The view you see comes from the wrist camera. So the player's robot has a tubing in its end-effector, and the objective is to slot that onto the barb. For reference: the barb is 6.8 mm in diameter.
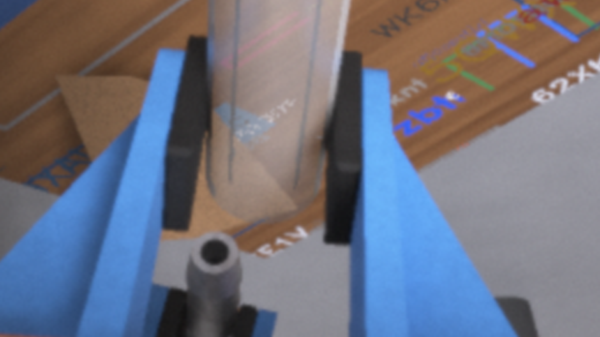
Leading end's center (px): (263, 173)
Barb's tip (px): (214, 252)
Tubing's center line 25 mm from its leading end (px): (276, 25)
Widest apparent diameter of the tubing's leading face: 116 px
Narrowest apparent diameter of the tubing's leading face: 100 px
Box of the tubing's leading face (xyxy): [205, 124, 321, 225]
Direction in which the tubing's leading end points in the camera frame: [-0.11, 0.62, 0.78]
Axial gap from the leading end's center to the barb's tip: 21.1 mm
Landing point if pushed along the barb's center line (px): (255, 267)
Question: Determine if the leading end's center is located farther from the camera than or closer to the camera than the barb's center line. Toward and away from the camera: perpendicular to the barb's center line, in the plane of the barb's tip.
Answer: Closer
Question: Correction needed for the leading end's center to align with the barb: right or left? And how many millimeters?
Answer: Left, 4.8 mm
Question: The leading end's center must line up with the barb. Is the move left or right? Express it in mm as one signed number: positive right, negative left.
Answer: -4.8
